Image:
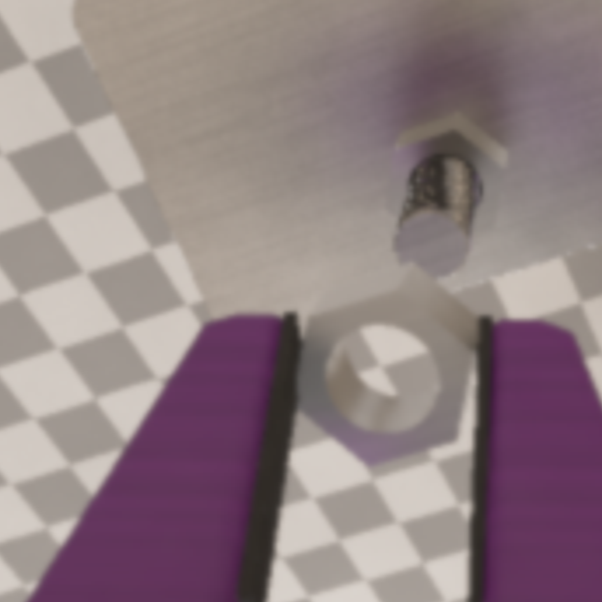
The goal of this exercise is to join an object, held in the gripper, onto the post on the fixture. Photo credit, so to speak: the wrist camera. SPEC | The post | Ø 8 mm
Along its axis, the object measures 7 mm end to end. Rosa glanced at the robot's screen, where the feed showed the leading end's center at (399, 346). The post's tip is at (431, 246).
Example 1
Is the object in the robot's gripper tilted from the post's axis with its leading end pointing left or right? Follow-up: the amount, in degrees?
5 deg right

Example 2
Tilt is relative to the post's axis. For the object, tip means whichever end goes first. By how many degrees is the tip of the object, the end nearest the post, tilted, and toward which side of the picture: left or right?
5° to the right

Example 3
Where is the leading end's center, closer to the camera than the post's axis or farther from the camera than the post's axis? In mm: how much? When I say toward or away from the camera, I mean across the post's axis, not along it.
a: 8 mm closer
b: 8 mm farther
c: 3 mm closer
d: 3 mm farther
c

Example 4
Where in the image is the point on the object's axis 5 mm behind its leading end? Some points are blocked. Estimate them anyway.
(387, 370)

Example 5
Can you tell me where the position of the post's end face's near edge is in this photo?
(439, 212)

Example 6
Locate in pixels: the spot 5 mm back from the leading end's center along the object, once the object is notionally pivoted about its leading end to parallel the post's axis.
(391, 376)

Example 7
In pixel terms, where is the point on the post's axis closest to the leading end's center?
(400, 376)

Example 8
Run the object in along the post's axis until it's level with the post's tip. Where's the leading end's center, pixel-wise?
(430, 222)
